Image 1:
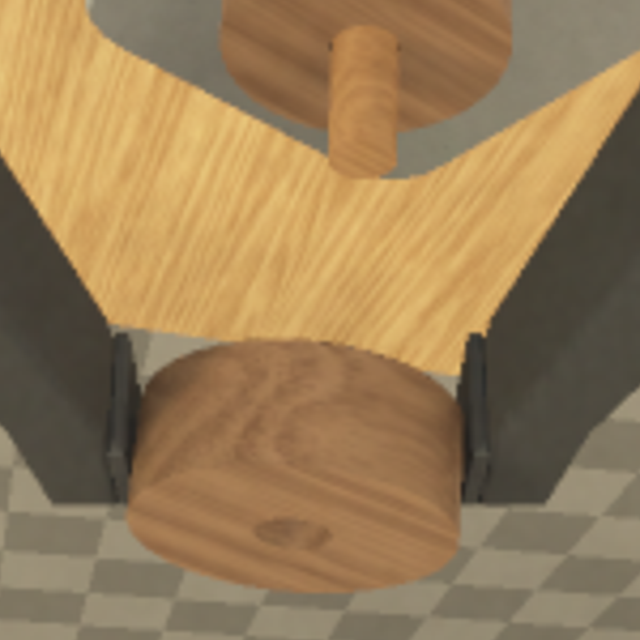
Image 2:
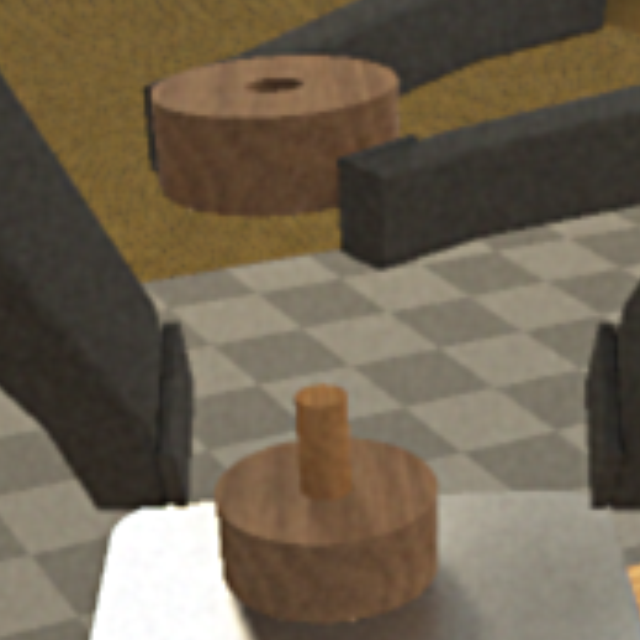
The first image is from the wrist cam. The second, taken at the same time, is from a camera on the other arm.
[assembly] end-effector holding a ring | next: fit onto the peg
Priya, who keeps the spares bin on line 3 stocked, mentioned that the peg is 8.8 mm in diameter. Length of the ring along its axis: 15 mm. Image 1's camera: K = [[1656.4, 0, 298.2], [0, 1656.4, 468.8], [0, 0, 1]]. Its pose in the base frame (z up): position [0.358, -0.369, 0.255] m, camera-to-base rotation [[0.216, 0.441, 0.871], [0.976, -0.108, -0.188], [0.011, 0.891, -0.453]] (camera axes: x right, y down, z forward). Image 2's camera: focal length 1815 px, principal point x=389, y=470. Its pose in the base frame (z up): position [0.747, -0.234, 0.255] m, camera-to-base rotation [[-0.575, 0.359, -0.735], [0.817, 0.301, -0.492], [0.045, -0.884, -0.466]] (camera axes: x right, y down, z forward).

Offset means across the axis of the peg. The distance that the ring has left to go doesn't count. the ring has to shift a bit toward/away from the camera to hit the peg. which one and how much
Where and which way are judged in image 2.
toward, 4.5 mm

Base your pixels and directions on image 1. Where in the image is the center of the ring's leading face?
x=302, y=416

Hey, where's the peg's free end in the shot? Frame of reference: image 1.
x=362, y=159

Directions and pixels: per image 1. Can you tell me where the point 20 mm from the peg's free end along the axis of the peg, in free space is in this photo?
x=359, y=297

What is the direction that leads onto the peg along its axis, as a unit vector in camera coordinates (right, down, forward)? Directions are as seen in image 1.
[0.04, -0.91, 0.40]

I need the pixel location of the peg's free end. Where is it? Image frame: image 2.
x=320, y=395

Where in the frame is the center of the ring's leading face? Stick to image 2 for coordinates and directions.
x=281, y=179

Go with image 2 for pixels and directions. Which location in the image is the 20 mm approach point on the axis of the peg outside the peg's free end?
x=315, y=283

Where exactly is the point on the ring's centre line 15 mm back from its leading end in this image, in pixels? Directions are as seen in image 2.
x=274, y=86

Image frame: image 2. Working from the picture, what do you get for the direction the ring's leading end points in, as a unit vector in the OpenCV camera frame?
[0.05, 0.90, 0.43]

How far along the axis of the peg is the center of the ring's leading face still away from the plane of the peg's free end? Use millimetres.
36.1 mm

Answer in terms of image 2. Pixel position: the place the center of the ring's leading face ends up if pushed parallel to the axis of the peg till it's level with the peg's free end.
x=293, y=385

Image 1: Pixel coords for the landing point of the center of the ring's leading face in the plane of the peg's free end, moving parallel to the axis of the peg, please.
x=312, y=161
